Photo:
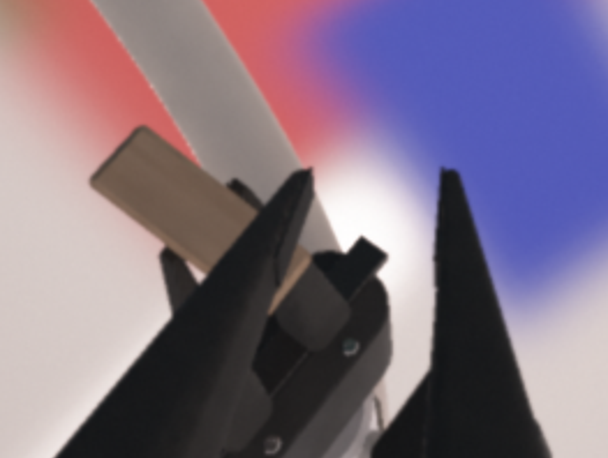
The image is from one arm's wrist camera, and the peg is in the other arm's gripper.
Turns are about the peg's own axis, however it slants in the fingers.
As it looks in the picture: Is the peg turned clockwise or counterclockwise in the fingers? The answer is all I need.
counterclockwise
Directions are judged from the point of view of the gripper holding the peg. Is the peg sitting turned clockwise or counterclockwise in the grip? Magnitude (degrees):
4° clockwise
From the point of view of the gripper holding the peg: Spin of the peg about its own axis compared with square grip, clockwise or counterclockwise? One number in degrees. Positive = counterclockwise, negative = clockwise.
-4
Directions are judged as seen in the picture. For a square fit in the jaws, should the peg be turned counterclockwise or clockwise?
clockwise
